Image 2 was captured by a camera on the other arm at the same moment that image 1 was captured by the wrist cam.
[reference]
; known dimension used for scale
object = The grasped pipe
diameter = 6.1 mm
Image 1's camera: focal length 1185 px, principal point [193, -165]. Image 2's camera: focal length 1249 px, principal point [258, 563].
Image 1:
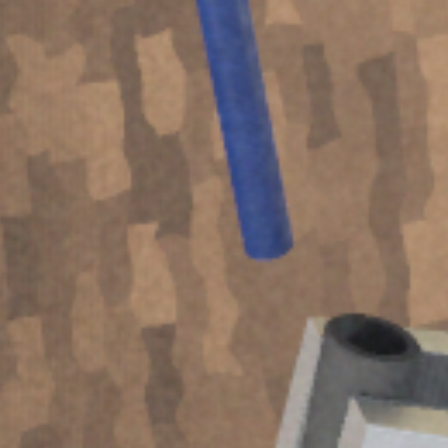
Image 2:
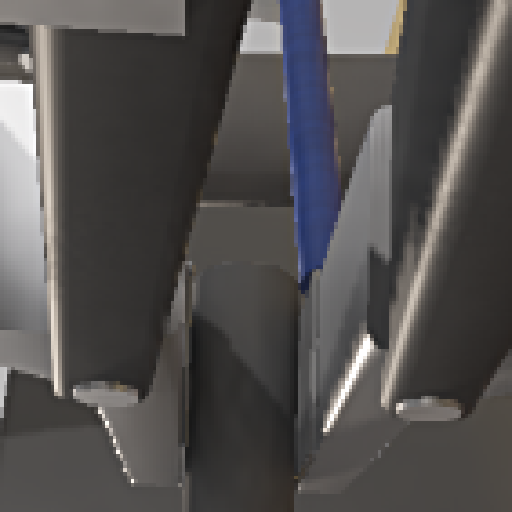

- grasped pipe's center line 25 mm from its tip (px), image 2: [313, 144]
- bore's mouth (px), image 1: [373, 337]
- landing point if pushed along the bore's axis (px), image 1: [261, 288]
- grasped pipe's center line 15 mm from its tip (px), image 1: [247, 132]
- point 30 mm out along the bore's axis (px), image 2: [255, 32]
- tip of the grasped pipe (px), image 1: [269, 246]
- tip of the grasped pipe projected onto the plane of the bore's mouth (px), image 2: [325, 328]
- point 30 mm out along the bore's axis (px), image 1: [423, 87]
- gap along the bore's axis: 5.4 mm
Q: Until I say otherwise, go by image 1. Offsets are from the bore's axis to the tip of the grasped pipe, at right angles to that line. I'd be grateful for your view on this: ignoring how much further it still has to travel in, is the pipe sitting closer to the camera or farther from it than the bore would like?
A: farther
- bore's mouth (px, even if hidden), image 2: [246, 283]
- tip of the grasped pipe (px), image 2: [325, 285]
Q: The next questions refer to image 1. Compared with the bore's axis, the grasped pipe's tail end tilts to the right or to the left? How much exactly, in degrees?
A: 19 degrees left
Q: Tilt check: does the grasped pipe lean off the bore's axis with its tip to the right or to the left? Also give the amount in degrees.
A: 19 degrees right
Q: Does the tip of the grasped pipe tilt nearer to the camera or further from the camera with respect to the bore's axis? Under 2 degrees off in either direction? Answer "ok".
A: further
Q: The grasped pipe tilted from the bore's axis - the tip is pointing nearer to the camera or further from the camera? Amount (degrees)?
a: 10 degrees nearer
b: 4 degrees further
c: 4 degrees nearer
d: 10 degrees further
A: d
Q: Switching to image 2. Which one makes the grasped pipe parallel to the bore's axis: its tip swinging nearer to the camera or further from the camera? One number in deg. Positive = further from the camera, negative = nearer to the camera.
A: 21
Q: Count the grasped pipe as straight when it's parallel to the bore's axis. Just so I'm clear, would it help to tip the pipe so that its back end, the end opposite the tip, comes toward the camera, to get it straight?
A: Yes
